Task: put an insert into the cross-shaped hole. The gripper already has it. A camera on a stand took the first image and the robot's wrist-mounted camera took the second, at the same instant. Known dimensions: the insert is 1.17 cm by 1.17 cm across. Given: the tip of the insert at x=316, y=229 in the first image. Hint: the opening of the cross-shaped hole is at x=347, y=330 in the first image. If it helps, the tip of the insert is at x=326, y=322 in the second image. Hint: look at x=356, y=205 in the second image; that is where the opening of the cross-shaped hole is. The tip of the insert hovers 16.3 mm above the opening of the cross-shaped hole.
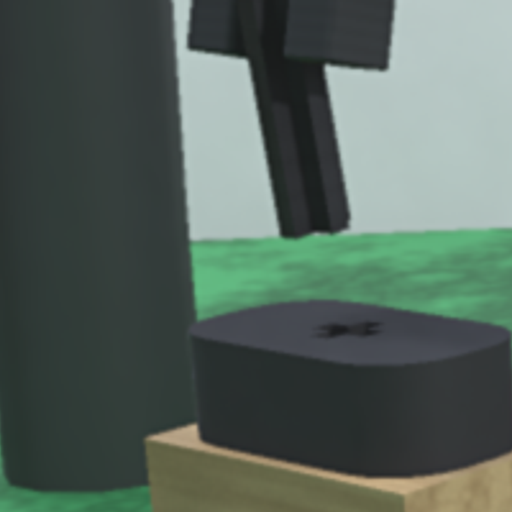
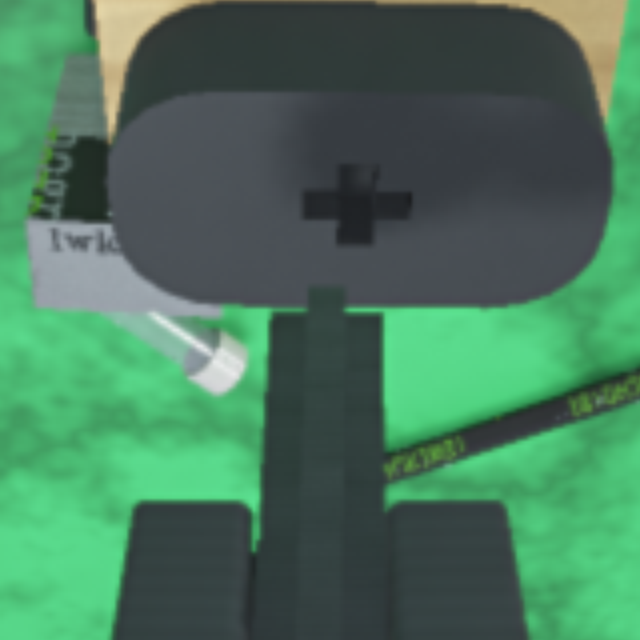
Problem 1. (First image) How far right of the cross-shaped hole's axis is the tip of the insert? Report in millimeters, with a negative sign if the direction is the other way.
-3.6
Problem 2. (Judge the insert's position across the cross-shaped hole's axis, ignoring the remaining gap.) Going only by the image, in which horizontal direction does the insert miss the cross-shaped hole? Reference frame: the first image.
Leftward
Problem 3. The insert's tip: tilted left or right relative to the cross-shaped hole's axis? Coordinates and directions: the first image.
Right
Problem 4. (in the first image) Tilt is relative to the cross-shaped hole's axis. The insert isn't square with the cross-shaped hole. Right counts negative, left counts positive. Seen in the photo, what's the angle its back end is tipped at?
5°
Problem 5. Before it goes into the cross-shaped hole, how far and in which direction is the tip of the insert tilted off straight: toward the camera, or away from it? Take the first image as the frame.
3° away from the camera
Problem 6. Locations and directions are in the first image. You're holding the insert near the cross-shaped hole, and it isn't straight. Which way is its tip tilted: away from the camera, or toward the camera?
away
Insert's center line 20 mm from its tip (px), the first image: x=293, y=105
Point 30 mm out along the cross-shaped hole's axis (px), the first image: x=332, y=142
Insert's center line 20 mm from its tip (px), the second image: x=322, y=488
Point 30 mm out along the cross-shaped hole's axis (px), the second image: x=361, y=412
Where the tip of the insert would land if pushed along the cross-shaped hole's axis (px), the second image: x=326, y=217
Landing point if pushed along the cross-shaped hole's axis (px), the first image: x=324, y=329
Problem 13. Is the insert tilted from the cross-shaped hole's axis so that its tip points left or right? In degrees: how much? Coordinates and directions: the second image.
1° right
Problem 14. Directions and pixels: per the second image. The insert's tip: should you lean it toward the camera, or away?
away
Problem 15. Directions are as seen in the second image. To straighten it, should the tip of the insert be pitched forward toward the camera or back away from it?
The tip should be pitched back away from the camera.
